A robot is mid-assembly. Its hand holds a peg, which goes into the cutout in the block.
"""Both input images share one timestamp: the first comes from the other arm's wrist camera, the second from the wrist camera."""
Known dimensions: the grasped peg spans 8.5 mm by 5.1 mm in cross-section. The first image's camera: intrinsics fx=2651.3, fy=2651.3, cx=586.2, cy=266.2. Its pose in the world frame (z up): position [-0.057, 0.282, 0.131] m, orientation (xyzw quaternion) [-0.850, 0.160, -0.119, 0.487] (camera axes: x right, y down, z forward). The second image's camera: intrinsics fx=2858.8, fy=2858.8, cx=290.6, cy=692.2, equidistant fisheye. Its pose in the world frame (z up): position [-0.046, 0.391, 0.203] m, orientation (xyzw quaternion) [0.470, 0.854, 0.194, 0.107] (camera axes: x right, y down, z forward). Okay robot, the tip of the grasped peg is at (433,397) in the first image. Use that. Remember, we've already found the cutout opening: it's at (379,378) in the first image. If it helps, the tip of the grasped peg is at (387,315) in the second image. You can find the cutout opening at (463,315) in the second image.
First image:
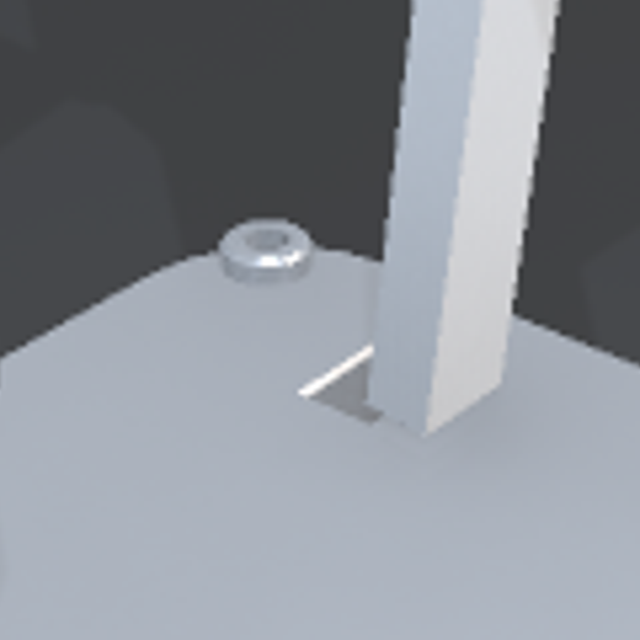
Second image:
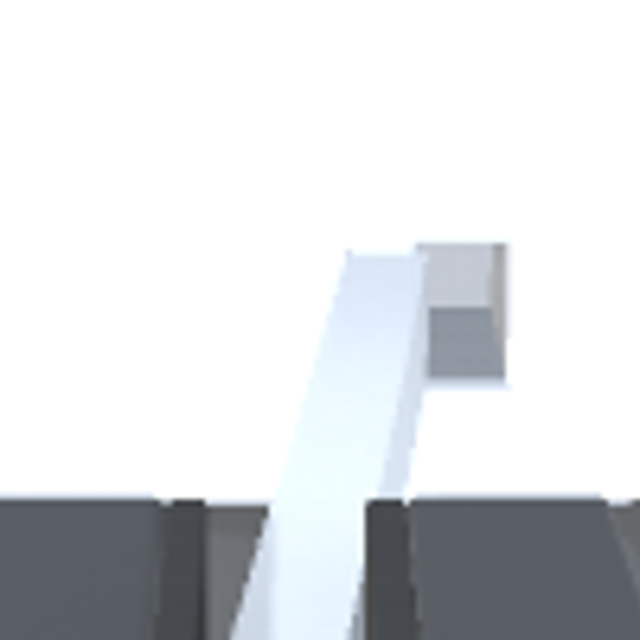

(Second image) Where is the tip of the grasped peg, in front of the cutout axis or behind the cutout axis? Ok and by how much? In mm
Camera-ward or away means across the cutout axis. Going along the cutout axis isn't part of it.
1 mm in front

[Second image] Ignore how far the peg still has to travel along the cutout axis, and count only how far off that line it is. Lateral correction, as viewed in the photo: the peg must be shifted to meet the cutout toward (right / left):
Right

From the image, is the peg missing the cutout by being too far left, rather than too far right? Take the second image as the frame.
Yes

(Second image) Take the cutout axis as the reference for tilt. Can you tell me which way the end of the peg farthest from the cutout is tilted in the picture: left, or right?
Left

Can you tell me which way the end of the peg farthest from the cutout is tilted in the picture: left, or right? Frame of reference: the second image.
Left
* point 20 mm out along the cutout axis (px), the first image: (381,121)
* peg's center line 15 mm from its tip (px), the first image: (458,213)
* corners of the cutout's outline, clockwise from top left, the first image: (306,392), (388,338), (451,365), (370,420)
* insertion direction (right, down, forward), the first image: [-0.05, 0.87, 0.50]
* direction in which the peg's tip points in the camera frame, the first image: [-0.14, 0.83, 0.54]
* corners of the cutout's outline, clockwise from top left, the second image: (419,246), (510,246), (506,383), (417,383)
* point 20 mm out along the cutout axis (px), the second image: (483,425)
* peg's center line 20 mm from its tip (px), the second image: (360,429)
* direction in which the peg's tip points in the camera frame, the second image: [0.11, -0.44, 0.89]
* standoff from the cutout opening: 0 mm
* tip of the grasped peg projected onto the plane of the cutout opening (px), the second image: (387,313)
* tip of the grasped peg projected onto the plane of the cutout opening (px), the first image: (433,402)
